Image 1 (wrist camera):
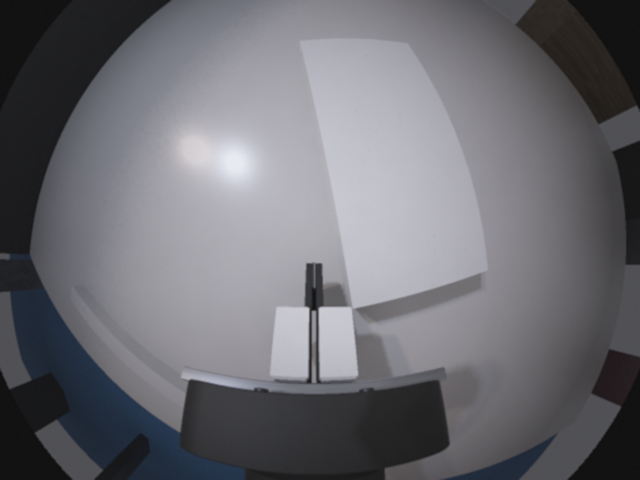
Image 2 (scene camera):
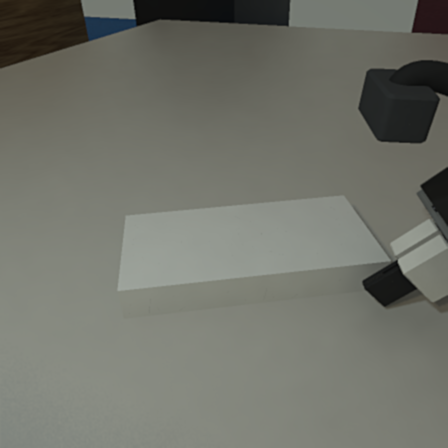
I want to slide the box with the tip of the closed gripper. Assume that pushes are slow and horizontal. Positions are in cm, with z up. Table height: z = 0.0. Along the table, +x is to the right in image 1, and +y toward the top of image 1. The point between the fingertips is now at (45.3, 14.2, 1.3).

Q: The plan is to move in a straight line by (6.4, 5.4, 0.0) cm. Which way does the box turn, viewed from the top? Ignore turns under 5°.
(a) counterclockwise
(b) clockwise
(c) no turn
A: a

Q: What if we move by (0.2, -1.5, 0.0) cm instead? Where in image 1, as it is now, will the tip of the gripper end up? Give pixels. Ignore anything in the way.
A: (318, 302)

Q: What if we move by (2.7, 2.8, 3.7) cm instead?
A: (382, 213)
